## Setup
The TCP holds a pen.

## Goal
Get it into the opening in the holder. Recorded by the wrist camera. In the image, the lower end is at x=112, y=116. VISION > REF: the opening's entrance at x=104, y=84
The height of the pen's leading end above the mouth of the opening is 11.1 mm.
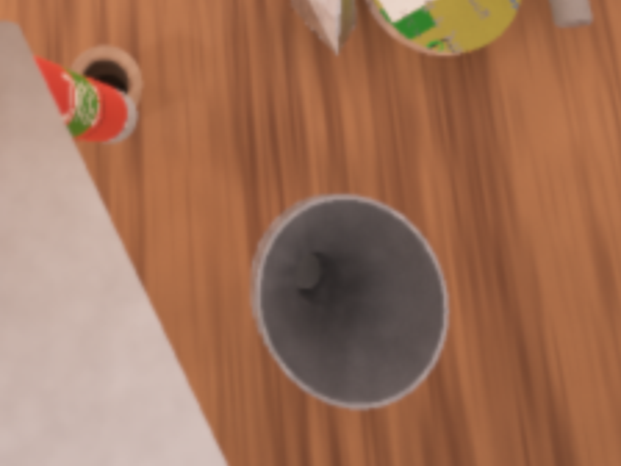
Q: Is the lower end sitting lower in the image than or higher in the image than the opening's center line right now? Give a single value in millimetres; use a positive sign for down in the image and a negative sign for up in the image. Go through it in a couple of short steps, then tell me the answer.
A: Lower end at x=112, y=116, opening at x=104, y=84
Gap along the axis ≈ 11.1 mm
Pushed straight in, it lands at x=113, y=118
Its miss has a component of 34.6 px down in the image
Scale that way ≈ 5.22 px/mm
Offset = 34.6 / 5.22 = 6.6 mm
Answer: 6.6
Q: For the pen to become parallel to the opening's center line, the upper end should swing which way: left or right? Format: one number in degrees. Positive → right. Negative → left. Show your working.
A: Lower end at x=112, y=116
50 mm back along its center line: x=56, y=102
If it were straight, that would be at x=108, y=100
The difference has a component of 52.5 px left
At about 7.15 px/mm, that's 52.5 / 7.15 = 7.3 mm
Its upper end leans asin(7.3 / 50) = 8° that way, so its lower end points right
Answer: 8
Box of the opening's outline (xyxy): [80, 59, 128, 109]
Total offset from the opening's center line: 6.9 mm
